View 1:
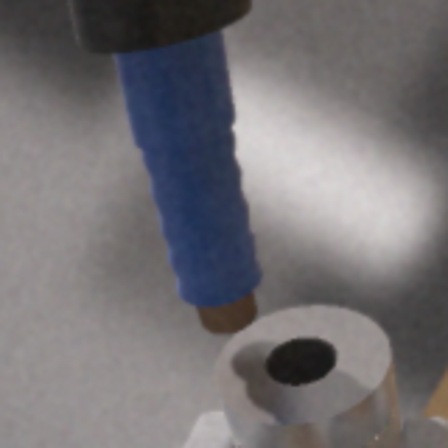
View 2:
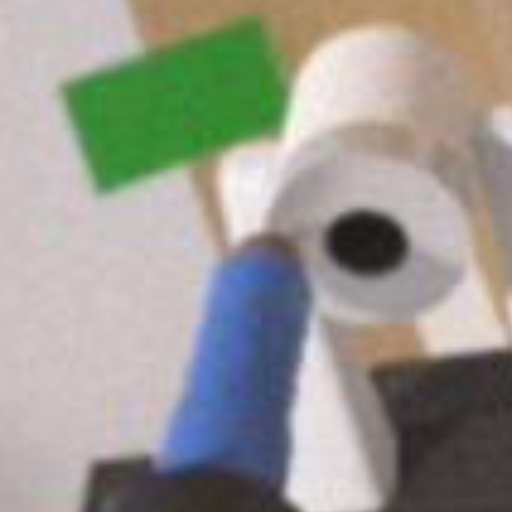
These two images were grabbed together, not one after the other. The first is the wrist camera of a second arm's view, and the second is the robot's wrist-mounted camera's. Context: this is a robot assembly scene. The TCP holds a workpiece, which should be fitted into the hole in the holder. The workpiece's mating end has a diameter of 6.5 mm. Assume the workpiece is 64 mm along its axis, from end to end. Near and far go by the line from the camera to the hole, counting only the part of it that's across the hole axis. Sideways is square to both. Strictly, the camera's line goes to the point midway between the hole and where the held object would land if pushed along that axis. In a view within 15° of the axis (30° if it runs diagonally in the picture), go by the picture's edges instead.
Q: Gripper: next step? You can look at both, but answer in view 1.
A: Shift the workpiece 0.0065 m right and 0.0057 m closer to the camera. Then guide it straight in.
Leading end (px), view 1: (229, 317)
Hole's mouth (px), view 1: (301, 360)
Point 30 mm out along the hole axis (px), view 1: (250, 100)
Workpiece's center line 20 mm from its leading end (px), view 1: (190, 153)
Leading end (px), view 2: (268, 258)
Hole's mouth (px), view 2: (366, 243)
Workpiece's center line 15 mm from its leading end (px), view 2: (244, 371)
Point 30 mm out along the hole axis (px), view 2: (335, 483)
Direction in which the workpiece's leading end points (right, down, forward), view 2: [-0.02, -0.67, 0.74]
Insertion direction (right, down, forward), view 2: [-0.02, -0.67, 0.74]
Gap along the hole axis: 0.0037 m
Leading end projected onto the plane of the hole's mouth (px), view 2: (274, 233)
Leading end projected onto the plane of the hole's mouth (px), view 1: (236, 343)

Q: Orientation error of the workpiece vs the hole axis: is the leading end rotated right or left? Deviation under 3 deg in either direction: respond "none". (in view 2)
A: none

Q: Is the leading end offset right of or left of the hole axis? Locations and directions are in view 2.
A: Left

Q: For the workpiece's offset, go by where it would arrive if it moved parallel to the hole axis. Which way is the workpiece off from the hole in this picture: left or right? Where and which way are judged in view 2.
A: left
